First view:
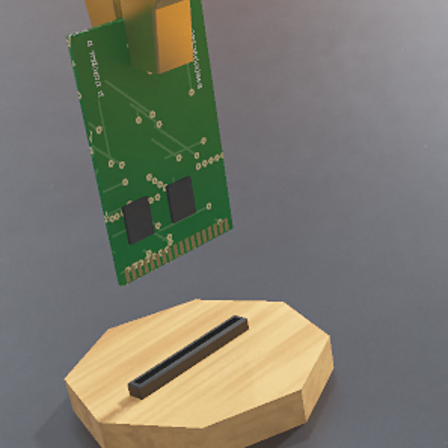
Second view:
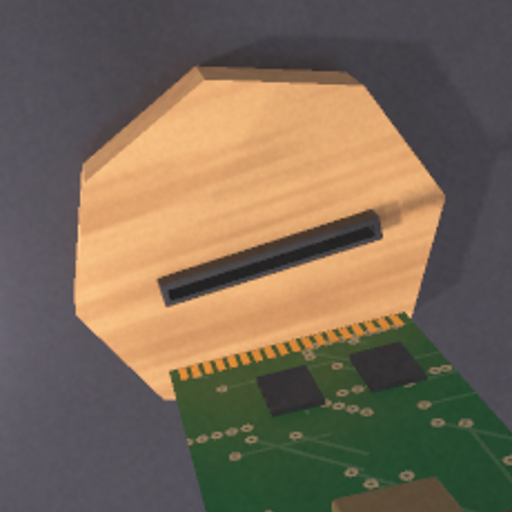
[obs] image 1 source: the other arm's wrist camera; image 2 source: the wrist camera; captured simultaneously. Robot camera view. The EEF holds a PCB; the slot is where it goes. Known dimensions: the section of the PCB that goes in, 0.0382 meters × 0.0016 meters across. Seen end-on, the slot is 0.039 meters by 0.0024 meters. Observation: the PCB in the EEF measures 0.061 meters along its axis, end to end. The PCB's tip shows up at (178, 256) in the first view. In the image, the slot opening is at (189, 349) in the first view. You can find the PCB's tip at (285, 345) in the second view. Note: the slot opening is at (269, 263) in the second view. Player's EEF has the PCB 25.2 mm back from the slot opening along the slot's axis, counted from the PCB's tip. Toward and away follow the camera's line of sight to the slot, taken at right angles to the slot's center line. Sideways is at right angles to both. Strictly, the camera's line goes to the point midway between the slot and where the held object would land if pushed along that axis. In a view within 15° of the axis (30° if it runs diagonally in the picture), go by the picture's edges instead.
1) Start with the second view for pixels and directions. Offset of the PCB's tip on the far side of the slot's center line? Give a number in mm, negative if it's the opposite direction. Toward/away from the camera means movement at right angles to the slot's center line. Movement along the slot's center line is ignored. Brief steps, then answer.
The second view: tip at (285, 345), slot at (269, 263)
The first view: tip at (178, 256), slot at (189, 349)
Let g be the gap along the axis, d the offset away from the second view's camera, and s the offset to the right in the second view
s ≈ -3.9 mm
In the second view it looks 12.8 mm out along the axis: 0.49 g + 0.87 d + 0.02 s = 12.8
In the first view it looks 23.9 mm out along the axis: 0.89 g + 0.3 d - 0.36 s = 23.9
Solving: g = 25.0 mm, d = 0.7 mm
=> +0.7
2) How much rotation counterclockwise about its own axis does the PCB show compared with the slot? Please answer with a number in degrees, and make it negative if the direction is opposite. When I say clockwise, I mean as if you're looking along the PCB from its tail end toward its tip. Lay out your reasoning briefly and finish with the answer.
Across its tip, its midline runs from (170, 374) to (404, 315)
Matched to the slot, that would run from (172, 380) to (403, 308)
So it's rolled about 4° clockwise
=> -4
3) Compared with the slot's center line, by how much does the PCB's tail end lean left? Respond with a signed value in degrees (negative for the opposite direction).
-2
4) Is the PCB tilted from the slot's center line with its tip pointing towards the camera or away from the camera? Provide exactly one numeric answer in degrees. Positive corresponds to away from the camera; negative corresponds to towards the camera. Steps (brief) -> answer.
Tip at (285, 345)
30 mm back along its center line: (343, 452)
If it were straight, that would be at (342, 464)
The difference has a component of 10.2 px towards the camera
At about 5.92 px/mm, that's 10.2 / 5.92 = 1.7 mm
Its tail end leans asin(1.7 / 30) = 3° that way, so its tip points away from the camera
=> +3
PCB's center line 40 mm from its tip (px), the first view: (151, 104)
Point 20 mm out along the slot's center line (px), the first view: (175, 281)
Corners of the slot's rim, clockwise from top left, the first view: (133, 382), (234, 316), (241, 318), (139, 384)
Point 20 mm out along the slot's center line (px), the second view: (298, 316)
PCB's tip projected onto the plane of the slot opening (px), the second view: (251, 275)
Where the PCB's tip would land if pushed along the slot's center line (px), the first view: (195, 341)
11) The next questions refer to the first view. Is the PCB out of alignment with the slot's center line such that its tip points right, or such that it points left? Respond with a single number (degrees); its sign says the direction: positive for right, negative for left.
-2
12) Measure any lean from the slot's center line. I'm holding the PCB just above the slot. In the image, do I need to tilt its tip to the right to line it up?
Yes
